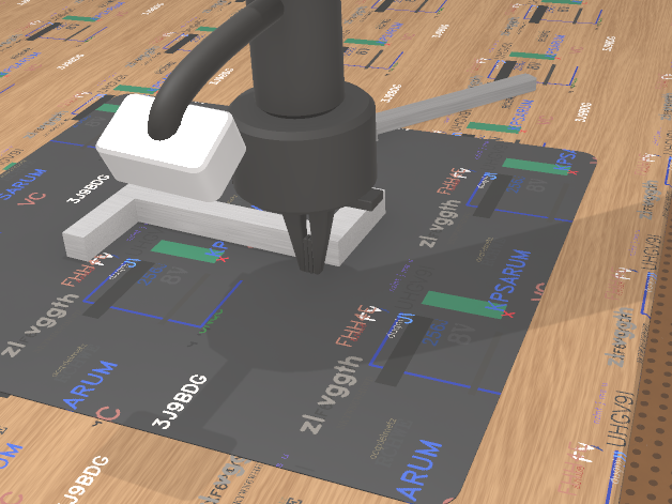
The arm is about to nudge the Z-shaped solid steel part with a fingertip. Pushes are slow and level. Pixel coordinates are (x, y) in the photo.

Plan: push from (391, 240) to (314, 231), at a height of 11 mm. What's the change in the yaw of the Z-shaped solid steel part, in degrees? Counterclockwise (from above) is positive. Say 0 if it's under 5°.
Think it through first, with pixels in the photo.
In the photo, it goes mostly left.
The center of mass is at (228, 222).
The push's line passes through the center of mass.
Pushing left, through the center of mass, slides it with almost no turn.
Answer: 0
